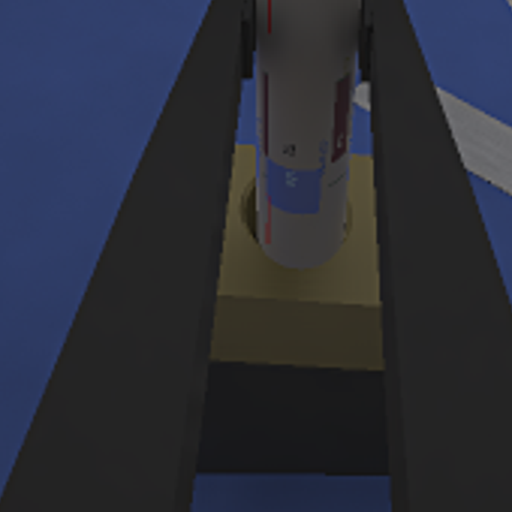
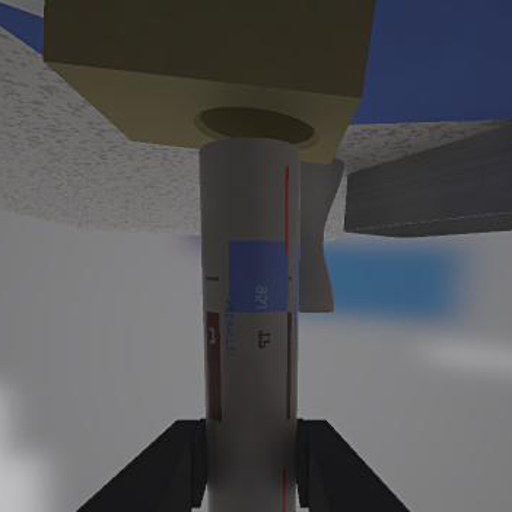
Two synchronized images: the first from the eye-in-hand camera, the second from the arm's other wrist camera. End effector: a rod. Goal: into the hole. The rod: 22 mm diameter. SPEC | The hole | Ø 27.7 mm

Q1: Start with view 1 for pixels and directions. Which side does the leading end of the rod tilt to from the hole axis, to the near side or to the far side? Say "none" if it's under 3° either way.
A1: none
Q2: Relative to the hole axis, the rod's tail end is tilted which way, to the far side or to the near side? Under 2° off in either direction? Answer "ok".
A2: ok
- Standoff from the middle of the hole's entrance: 0.008 m
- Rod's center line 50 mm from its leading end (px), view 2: [251, 377]
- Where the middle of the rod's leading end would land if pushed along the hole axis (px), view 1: [296, 250]
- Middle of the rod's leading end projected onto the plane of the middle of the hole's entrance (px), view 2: [254, 113]
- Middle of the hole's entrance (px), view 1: [296, 209]
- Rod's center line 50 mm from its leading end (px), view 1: [306, 78]
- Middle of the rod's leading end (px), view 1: [301, 229]
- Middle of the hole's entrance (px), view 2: [256, 132]
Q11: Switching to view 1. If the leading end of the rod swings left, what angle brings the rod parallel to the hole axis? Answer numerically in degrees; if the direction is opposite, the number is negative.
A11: 7
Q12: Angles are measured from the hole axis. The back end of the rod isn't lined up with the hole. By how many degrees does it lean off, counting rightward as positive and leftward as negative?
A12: -7°
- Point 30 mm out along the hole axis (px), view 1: [313, 128]
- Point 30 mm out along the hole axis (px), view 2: [243, 258]
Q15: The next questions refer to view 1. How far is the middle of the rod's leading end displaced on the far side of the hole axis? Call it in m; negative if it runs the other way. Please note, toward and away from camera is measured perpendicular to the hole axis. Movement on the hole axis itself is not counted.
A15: -0.012
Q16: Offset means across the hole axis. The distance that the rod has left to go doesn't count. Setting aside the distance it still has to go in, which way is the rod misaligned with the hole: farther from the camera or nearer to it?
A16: Nearer
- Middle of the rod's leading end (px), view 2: [250, 153]
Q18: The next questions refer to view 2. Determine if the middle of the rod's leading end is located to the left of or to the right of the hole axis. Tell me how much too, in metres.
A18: Left, 0.001 m
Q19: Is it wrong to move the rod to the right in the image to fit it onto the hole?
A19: No
